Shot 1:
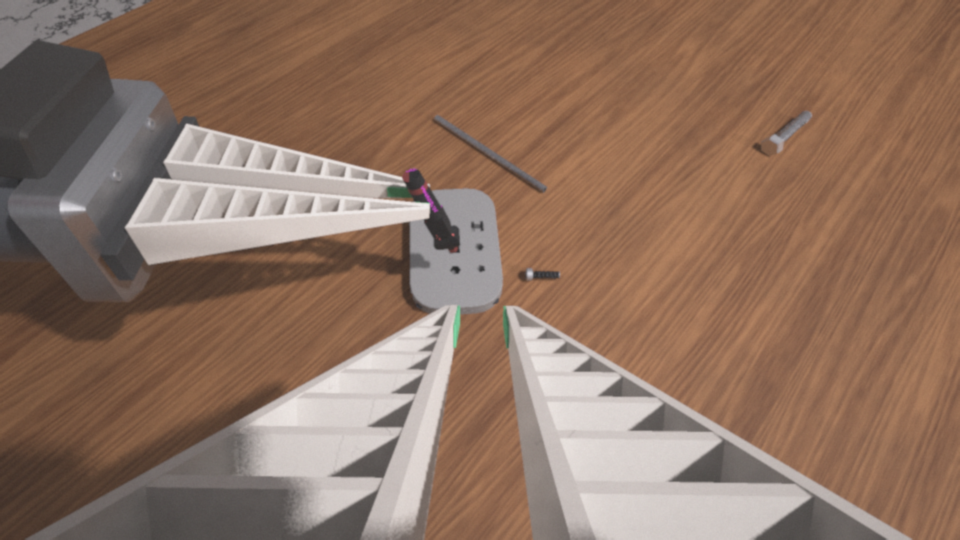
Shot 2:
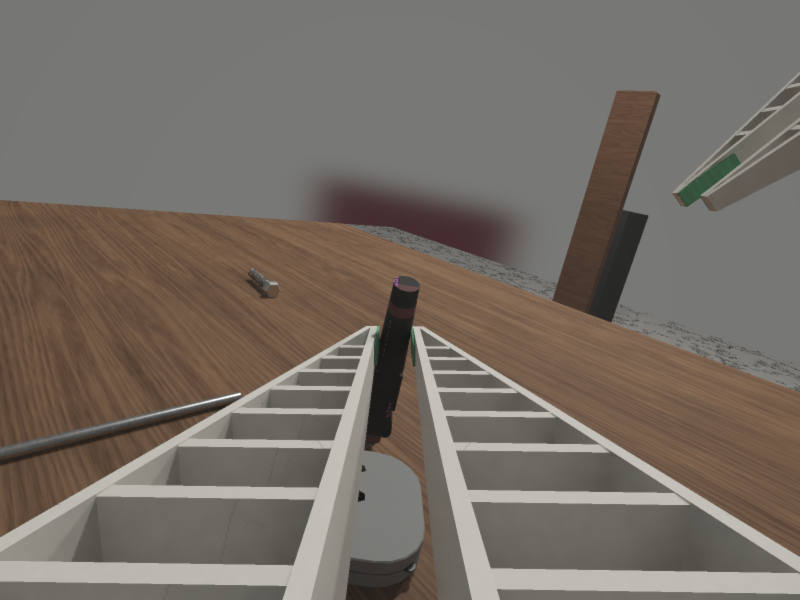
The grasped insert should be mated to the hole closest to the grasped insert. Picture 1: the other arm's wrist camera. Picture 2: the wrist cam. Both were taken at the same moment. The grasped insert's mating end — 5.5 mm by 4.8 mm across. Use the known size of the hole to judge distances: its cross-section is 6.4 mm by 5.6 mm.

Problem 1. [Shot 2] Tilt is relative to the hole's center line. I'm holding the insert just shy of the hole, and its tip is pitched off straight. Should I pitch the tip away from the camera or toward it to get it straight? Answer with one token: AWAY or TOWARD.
TOWARD
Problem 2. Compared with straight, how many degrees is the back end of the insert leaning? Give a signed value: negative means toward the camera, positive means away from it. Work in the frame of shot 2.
-15°
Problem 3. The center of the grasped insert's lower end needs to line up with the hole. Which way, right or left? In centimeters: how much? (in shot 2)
left, 0.1 cm
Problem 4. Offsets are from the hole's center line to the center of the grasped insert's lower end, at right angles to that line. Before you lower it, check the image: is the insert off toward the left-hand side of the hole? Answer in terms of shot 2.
No
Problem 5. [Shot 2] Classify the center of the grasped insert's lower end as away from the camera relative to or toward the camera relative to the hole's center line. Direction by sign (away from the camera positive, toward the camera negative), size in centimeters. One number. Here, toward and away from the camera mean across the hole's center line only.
0.0
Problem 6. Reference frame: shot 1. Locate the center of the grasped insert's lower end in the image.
(453, 250)
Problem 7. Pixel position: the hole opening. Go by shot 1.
(455, 270)
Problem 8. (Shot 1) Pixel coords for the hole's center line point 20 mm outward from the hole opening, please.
(454, 252)
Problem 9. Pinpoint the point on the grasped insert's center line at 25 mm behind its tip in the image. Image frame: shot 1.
(438, 224)
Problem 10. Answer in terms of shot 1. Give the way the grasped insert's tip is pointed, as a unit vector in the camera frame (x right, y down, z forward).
[0.24, 0.48, 0.84]
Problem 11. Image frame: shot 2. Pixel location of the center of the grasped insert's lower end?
(373, 439)
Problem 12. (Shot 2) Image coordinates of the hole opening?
(357, 495)
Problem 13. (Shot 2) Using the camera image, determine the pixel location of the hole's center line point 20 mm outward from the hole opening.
(367, 448)
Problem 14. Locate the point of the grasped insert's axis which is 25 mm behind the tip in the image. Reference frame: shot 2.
(384, 385)
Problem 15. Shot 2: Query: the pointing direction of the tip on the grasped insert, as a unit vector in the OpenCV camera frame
[-0.17, 0.84, 0.51]
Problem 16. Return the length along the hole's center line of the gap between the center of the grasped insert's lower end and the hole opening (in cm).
2.4 cm
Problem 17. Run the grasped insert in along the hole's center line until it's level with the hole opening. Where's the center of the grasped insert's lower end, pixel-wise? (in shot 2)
(360, 497)
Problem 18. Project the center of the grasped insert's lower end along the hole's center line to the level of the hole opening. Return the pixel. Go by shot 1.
(454, 272)
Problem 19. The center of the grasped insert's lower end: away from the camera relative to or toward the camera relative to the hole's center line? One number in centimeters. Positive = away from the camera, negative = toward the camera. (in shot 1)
-0.1
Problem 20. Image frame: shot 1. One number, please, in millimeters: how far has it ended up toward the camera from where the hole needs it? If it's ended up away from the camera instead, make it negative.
+1 mm
